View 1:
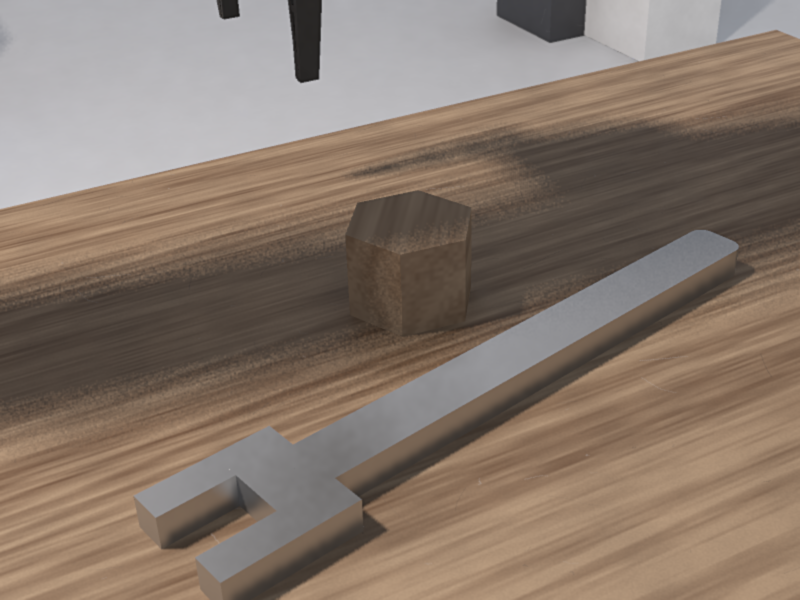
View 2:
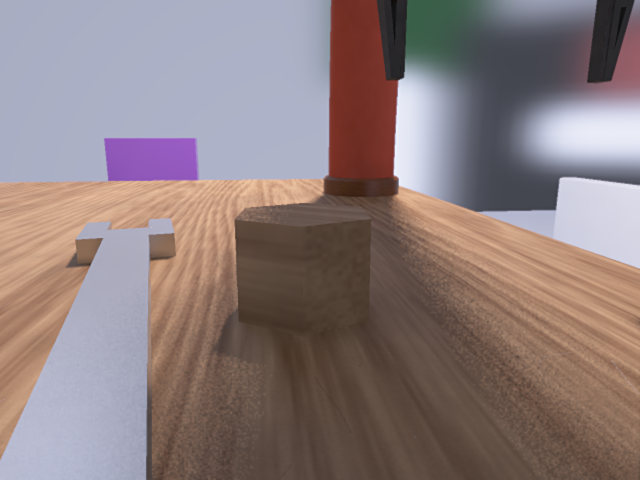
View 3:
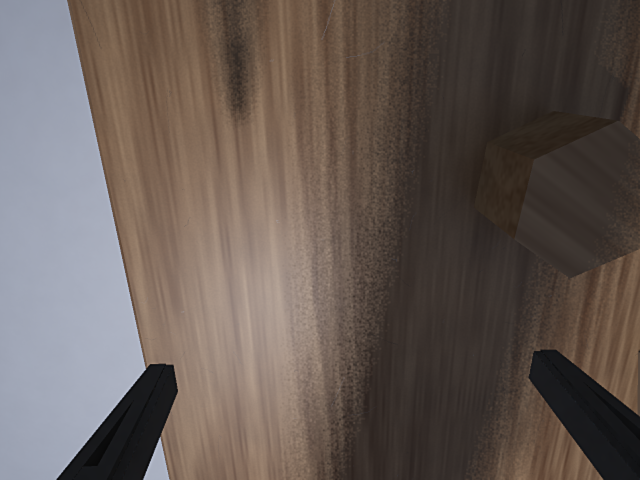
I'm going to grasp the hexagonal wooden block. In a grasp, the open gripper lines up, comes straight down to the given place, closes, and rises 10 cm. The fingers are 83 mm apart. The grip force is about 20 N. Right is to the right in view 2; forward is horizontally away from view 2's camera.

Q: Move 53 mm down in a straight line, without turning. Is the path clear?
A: Yes
